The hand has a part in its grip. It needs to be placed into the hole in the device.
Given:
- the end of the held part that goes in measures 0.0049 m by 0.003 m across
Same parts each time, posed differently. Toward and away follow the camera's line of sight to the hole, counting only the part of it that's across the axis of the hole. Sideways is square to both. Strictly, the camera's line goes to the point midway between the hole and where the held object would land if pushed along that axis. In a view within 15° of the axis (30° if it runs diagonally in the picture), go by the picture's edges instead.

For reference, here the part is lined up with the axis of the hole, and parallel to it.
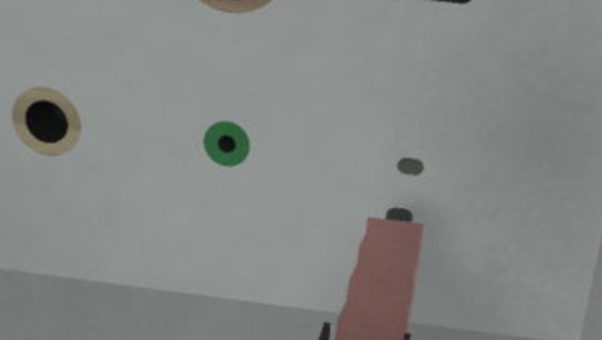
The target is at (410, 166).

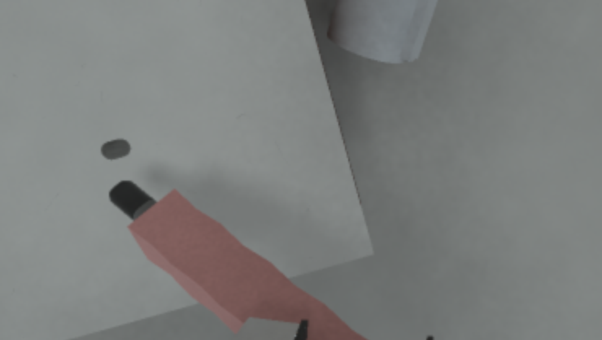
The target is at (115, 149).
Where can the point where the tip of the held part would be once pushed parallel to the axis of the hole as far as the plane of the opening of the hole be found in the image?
(127, 139)
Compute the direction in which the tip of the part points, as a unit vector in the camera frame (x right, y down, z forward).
[-0.66, -0.50, 0.57]
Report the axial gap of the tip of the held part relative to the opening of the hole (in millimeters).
22.6

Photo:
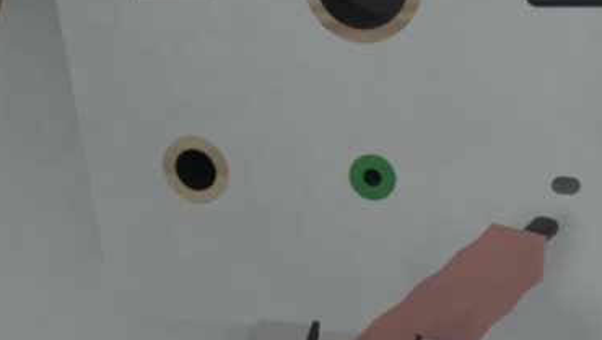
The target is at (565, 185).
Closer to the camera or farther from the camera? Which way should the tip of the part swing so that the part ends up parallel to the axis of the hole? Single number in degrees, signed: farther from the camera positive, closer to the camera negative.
4
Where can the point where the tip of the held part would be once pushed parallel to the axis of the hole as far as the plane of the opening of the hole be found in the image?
(559, 184)
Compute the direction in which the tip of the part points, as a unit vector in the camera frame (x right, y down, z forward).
[0.52, -0.42, 0.74]
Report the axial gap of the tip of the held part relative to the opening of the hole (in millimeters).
19.4

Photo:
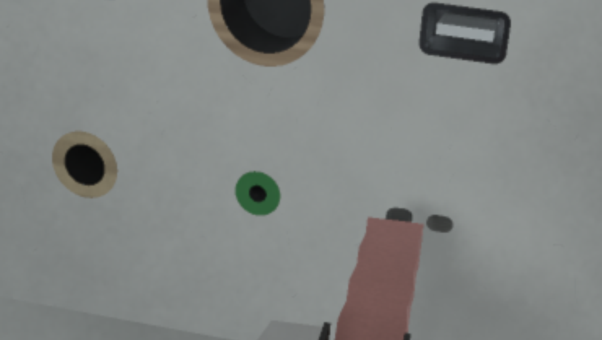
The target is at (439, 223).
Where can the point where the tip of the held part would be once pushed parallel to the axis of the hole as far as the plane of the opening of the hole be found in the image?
(417, 179)
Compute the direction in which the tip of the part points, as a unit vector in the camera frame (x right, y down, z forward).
[0.11, -0.46, 0.88]
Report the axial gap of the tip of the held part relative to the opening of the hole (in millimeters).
18.8

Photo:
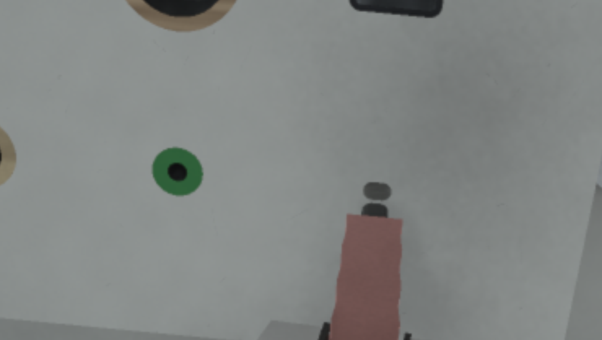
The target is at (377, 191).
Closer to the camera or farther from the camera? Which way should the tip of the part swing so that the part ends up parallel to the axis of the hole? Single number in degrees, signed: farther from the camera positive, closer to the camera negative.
0
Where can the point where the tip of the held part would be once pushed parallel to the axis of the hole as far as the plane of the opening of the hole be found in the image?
(376, 190)
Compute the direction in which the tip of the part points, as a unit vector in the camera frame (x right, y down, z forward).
[0.04, -0.48, 0.88]
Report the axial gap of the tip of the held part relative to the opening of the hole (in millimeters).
9.4

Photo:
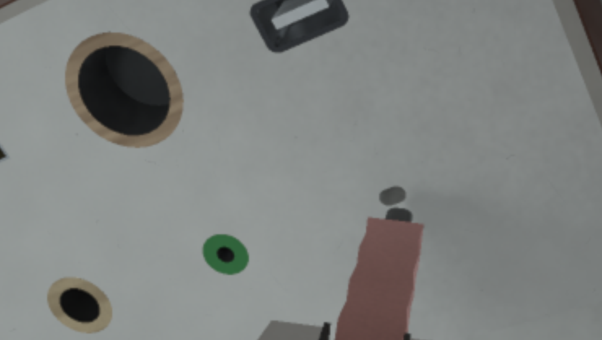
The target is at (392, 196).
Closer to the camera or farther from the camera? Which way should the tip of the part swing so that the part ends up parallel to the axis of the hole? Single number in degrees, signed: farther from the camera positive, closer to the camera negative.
-9
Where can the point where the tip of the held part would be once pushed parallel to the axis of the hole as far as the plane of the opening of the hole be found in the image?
(406, 191)
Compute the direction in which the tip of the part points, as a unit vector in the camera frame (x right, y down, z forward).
[0.11, -0.46, 0.88]
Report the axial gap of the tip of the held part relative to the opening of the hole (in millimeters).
8.7

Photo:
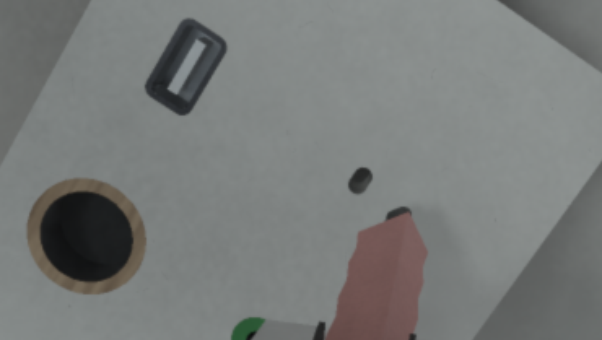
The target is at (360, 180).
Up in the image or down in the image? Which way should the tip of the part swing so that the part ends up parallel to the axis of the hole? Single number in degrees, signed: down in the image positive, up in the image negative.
10
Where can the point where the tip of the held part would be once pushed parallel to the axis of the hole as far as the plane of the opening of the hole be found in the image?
(398, 204)
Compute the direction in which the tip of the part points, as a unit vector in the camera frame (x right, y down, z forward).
[0.11, -0.46, 0.88]
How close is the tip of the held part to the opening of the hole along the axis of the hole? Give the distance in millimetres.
Unclear when looking along the axis: about 0 to 20 mm. A side view would settle it.

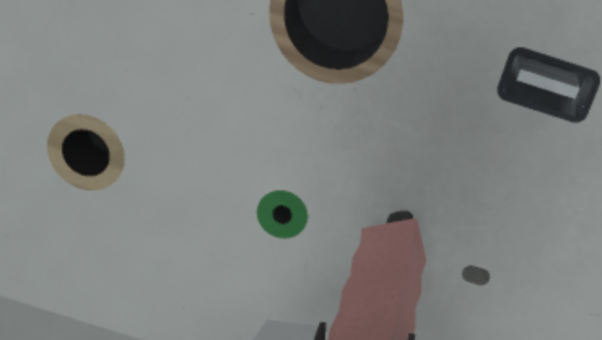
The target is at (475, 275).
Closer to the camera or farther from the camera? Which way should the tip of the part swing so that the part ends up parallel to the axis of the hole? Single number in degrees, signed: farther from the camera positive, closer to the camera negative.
-1
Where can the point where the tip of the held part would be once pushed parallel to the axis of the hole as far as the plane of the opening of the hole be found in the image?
(401, 212)
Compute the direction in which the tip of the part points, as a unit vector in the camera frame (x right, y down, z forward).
[0.11, -0.45, 0.88]
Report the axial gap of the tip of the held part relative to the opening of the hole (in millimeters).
2.1
